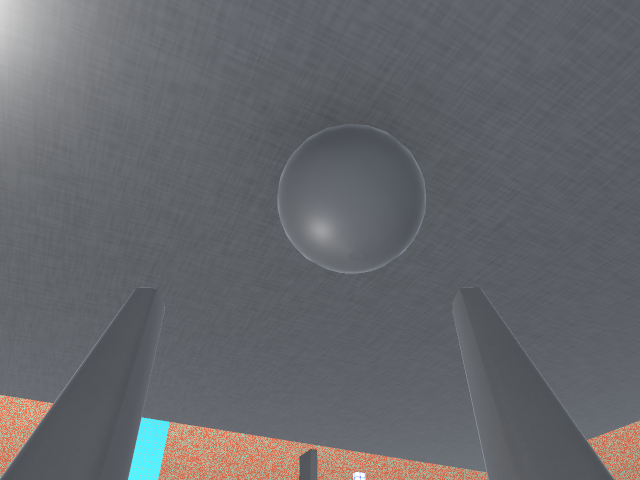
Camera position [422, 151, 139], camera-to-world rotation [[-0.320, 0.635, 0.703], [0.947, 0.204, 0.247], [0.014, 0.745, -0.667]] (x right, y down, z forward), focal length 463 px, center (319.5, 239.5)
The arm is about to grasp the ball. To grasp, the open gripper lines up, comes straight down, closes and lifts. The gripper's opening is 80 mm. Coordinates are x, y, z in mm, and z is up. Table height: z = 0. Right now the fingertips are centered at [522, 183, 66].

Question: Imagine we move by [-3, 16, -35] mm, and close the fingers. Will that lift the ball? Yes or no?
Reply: Yes

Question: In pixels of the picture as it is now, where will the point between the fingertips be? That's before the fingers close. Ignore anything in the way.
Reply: [358, 211]

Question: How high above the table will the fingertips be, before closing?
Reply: 31 mm

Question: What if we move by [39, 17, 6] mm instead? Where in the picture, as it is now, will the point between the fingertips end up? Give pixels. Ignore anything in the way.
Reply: [321, 385]

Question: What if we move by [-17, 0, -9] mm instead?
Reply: [329, 233]
